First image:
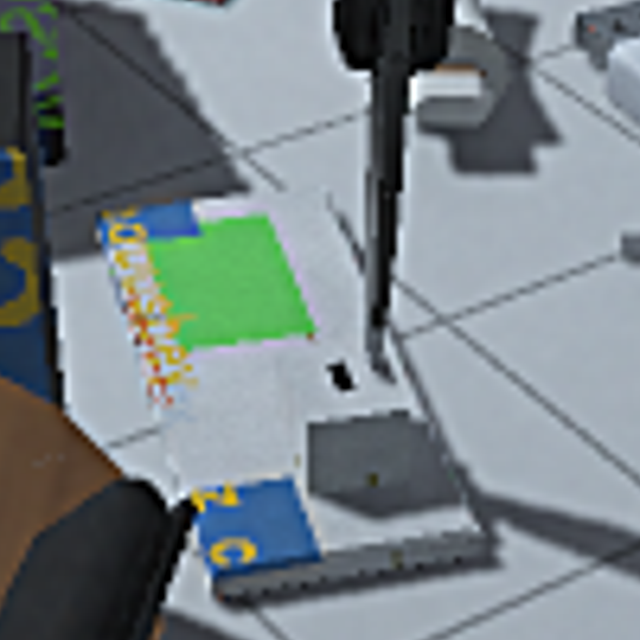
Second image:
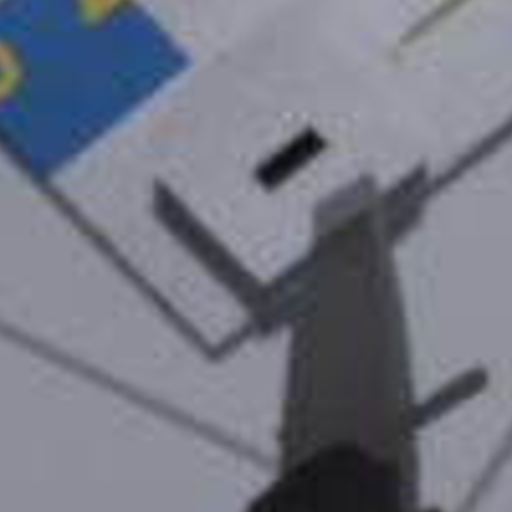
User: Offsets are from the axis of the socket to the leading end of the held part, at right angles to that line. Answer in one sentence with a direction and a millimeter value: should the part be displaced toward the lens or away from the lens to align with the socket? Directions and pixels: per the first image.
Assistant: It should be displaced 2 mm toward the lens.
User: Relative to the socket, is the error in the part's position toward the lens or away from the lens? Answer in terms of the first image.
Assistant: Away from the lens
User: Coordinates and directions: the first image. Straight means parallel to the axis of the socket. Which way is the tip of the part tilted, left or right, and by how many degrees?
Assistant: Left, 3 degrees
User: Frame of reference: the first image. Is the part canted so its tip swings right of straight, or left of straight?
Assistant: Left
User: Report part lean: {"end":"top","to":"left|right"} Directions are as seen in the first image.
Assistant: {"end":"top","to":"right"}
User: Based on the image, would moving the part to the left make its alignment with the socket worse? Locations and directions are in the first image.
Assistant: No
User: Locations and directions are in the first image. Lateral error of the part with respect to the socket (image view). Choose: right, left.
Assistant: Right
